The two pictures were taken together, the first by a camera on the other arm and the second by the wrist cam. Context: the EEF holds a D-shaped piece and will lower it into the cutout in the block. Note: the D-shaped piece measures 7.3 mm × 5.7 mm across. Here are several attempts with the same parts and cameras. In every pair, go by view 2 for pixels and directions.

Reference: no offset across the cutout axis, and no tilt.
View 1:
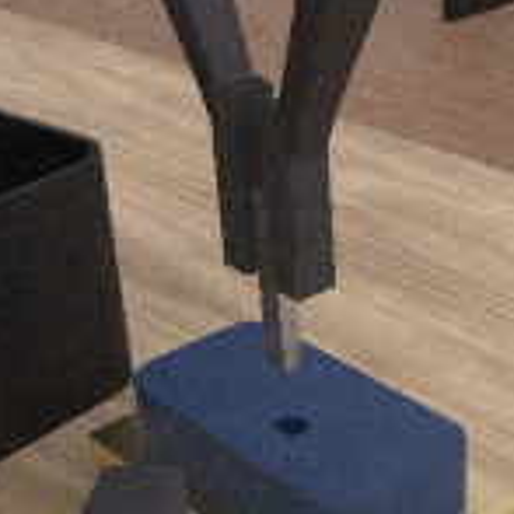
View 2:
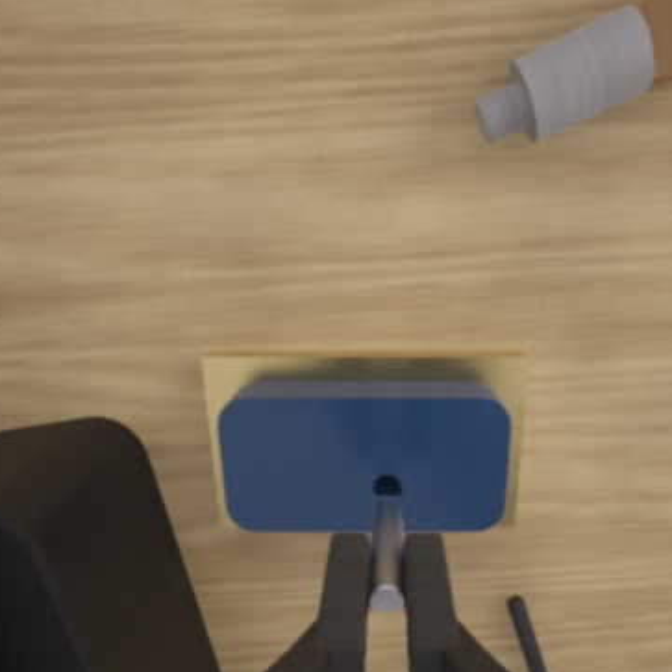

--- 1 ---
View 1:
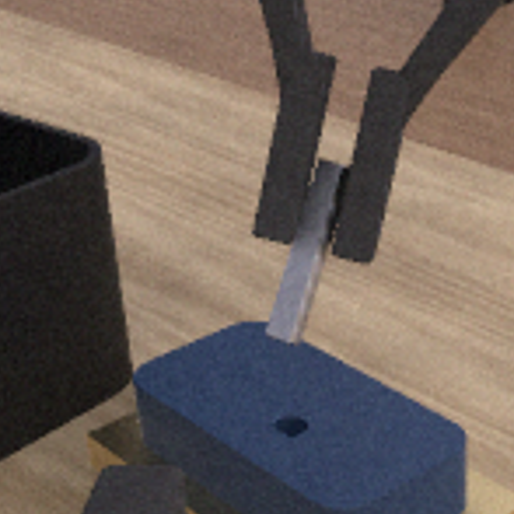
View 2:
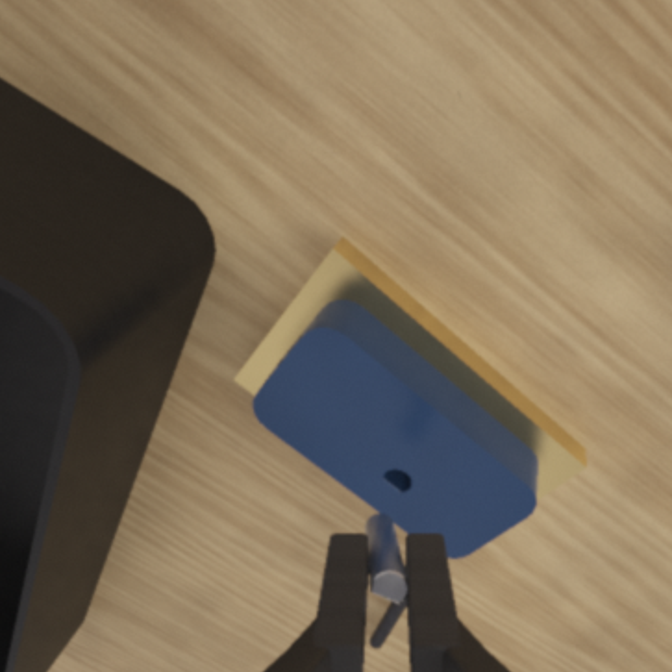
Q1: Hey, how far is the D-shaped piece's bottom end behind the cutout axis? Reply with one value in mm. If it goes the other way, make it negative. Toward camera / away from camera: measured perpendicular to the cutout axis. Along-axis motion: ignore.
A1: -1
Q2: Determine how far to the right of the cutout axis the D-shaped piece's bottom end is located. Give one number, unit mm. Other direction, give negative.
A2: -1
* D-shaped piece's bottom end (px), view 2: (379, 527)
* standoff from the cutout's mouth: 19 mm

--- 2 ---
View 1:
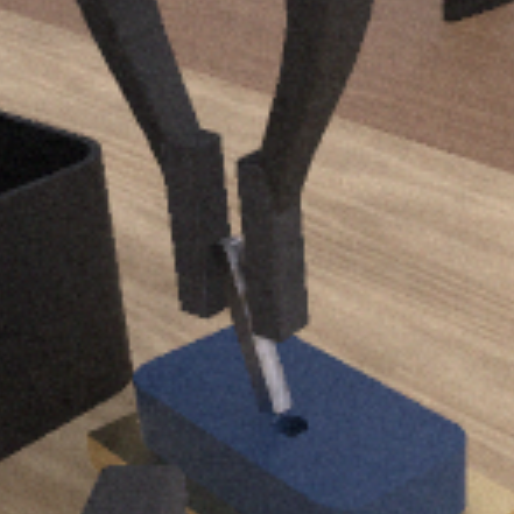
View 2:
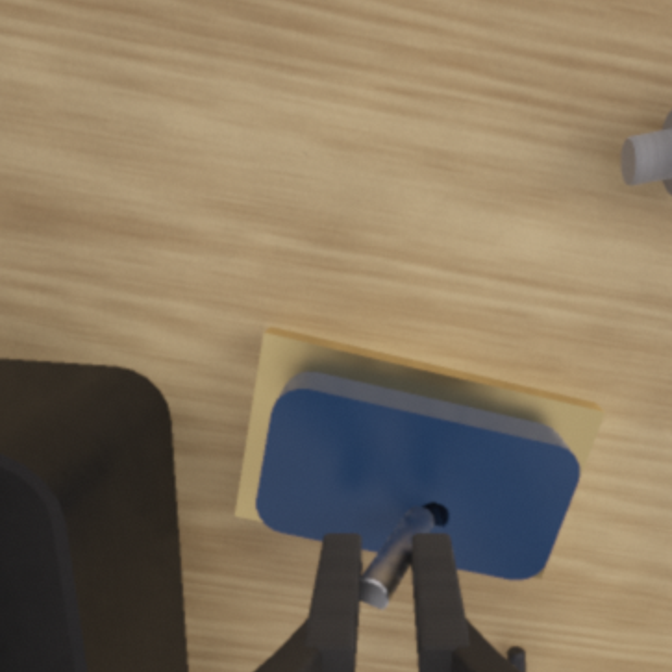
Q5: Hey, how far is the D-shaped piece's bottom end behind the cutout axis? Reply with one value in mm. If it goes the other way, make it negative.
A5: -1
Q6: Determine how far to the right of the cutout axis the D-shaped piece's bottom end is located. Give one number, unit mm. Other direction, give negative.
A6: -3
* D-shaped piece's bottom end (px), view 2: (419, 519)
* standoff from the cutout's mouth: 2 mm
